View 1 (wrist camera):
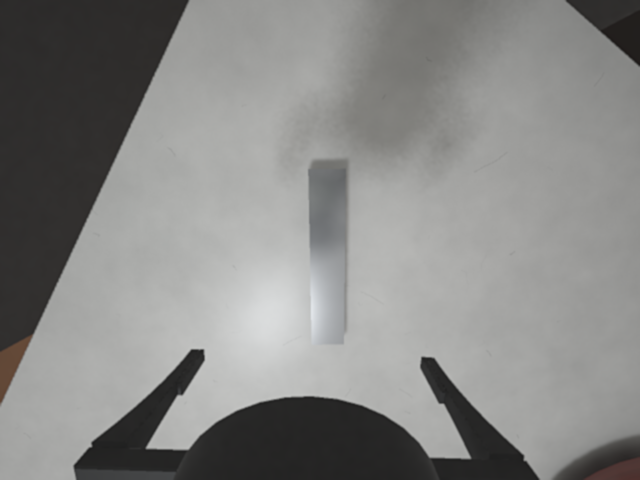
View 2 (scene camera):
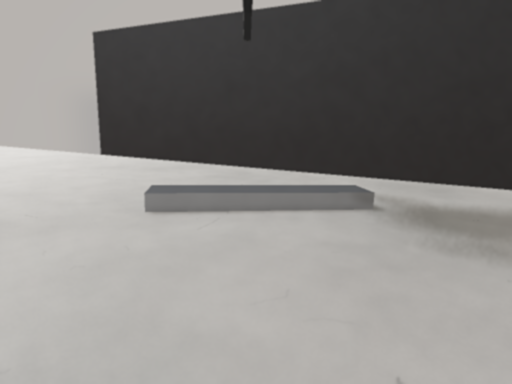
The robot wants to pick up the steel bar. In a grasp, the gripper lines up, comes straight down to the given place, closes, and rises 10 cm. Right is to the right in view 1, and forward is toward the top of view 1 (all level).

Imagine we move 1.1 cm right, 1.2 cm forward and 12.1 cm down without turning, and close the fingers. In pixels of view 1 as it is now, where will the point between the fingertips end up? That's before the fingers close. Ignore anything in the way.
[328, 257]

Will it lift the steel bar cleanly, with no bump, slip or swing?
Yes

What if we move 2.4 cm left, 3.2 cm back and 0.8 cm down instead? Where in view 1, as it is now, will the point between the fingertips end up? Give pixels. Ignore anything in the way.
[267, 401]

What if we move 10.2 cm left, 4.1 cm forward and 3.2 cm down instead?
[125, 253]

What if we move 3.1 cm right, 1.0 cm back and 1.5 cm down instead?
[373, 356]

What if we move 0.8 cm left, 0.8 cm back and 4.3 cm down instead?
[301, 323]

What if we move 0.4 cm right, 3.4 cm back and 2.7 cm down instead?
[321, 379]

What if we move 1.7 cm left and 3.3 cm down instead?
[284, 320]

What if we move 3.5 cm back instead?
[313, 421]

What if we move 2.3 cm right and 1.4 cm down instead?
[358, 340]
